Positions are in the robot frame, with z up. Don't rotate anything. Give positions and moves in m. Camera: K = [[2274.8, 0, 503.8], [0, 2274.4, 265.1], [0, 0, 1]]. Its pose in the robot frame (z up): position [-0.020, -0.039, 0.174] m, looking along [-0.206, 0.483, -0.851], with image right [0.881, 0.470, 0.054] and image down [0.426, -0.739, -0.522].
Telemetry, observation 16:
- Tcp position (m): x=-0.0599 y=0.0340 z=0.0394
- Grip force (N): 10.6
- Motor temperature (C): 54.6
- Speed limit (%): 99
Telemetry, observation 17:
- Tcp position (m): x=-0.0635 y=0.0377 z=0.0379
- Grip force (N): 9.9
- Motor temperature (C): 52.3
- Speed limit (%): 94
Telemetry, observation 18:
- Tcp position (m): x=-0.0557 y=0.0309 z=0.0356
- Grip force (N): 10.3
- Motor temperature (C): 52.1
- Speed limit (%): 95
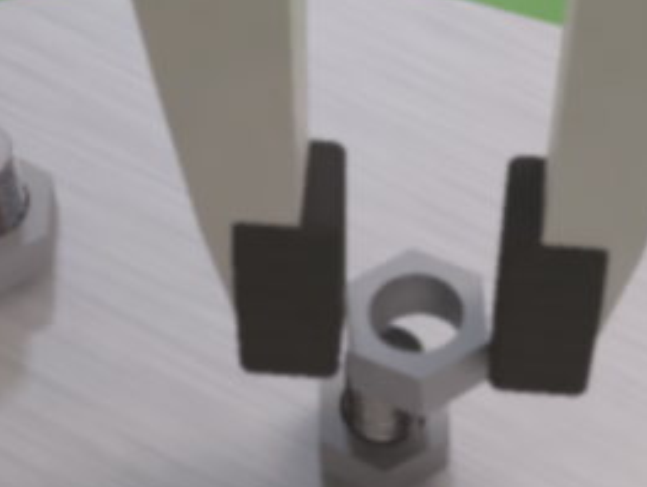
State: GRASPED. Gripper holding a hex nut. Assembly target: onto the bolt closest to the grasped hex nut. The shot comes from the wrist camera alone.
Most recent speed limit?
95%

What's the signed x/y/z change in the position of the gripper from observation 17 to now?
x=0.0078 y=-0.0068 z=-0.0023
